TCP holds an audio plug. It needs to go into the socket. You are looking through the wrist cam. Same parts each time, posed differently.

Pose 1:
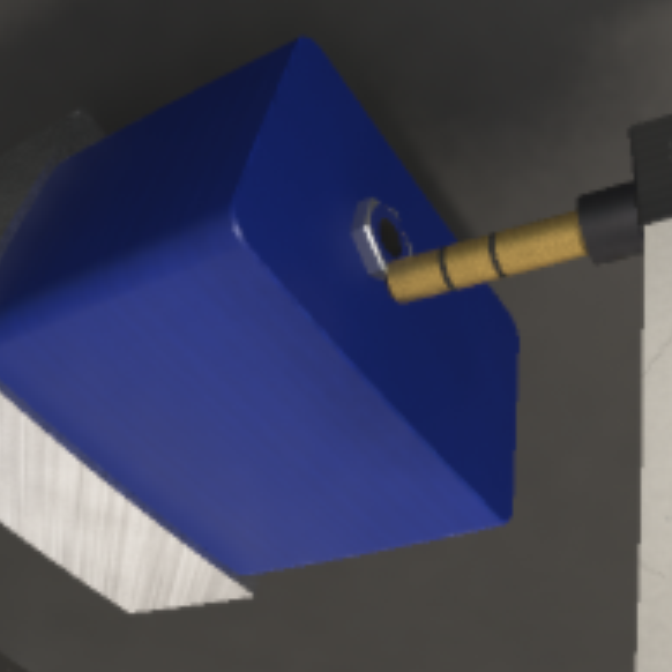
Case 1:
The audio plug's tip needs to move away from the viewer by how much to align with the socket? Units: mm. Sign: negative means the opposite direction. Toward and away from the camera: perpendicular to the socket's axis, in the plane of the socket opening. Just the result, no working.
9.2
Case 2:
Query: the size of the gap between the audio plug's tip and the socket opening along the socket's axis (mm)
2.1 mm

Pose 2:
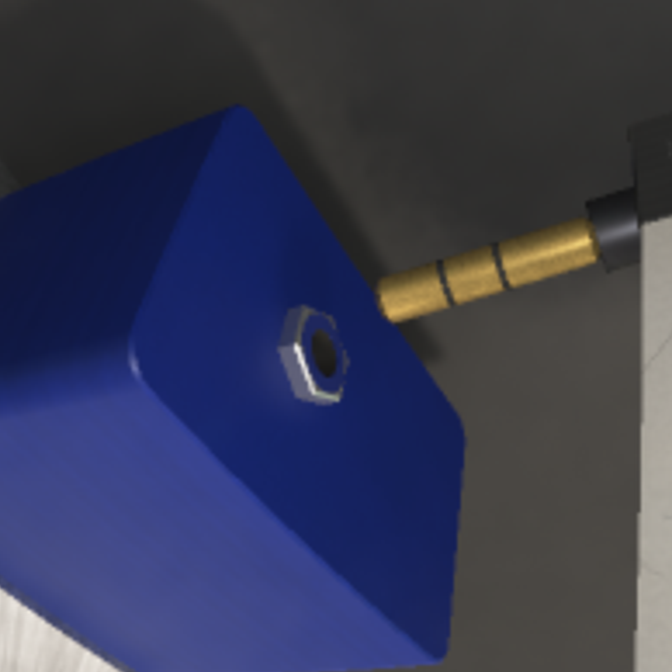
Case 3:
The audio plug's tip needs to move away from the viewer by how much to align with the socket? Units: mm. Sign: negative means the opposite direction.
-4.9
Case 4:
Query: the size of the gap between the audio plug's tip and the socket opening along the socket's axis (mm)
7.5 mm

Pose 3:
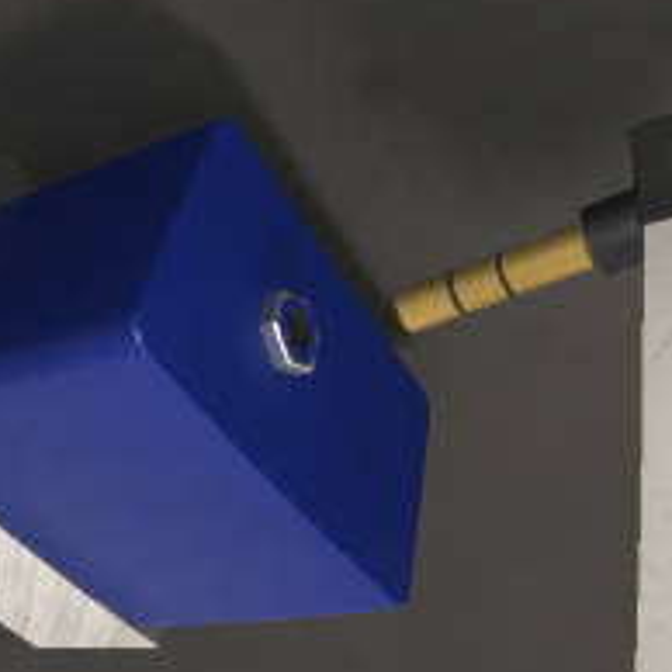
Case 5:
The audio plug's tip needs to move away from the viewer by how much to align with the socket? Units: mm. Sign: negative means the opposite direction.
2.5
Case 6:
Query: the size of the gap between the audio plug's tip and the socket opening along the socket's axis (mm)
18.7 mm

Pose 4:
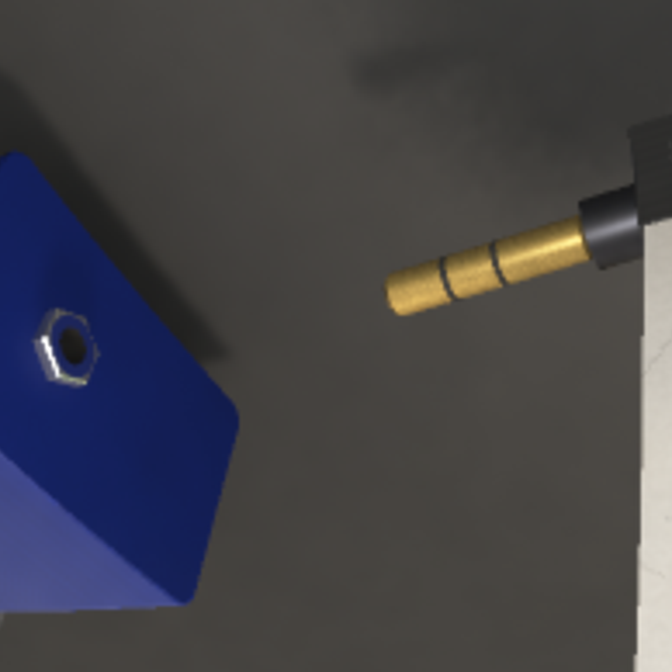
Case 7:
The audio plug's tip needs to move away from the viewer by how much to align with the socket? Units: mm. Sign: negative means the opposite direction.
-1.9
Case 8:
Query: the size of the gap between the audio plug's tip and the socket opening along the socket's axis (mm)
59.6 mm

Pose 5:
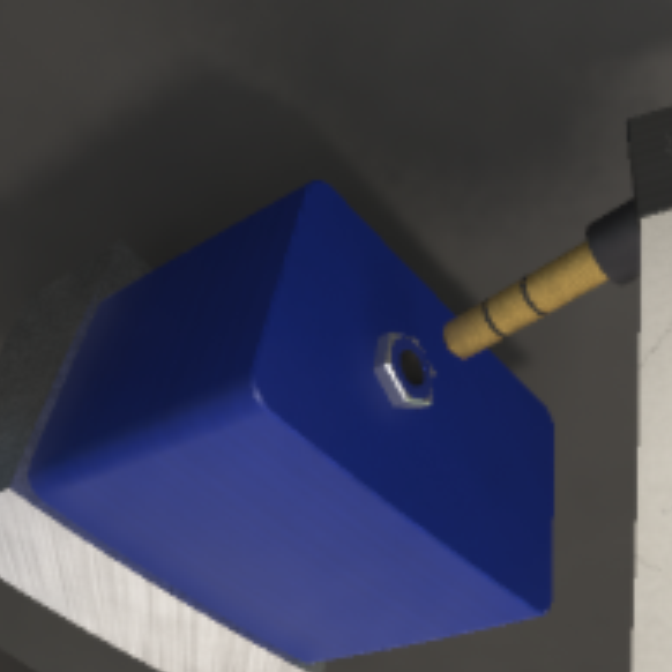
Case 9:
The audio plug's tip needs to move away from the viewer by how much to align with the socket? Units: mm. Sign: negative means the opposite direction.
4.2
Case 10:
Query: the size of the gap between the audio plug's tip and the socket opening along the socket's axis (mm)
11.4 mm

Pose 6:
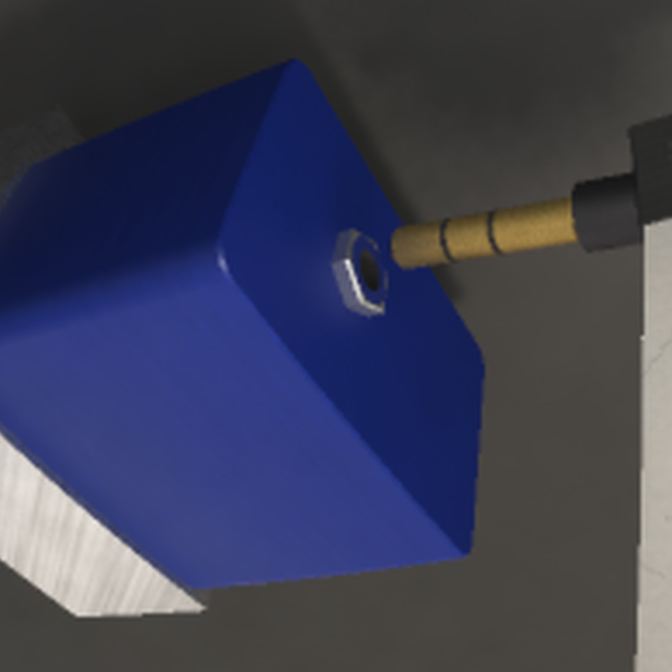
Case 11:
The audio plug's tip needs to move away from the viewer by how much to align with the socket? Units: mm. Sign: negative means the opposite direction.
0.3
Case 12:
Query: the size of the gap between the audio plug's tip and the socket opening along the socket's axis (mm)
5.5 mm

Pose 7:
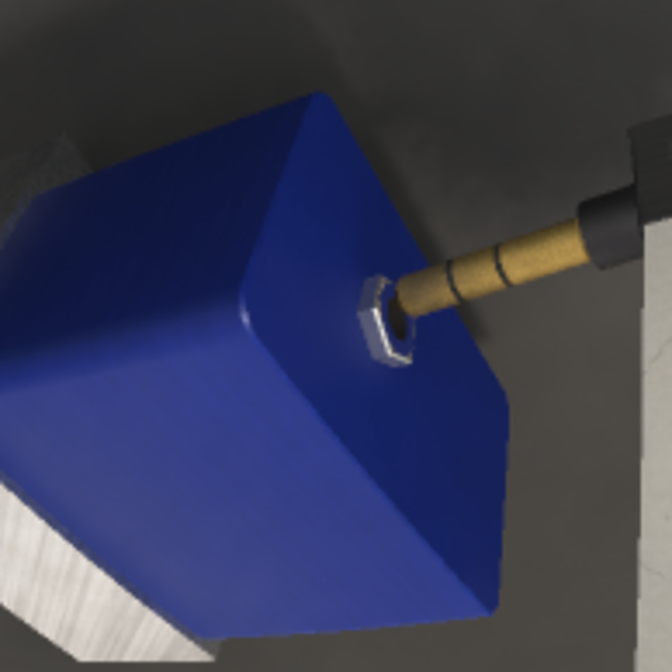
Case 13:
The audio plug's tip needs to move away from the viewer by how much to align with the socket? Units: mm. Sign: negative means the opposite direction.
-3.1
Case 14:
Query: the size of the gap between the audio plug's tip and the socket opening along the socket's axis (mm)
0.3 mm
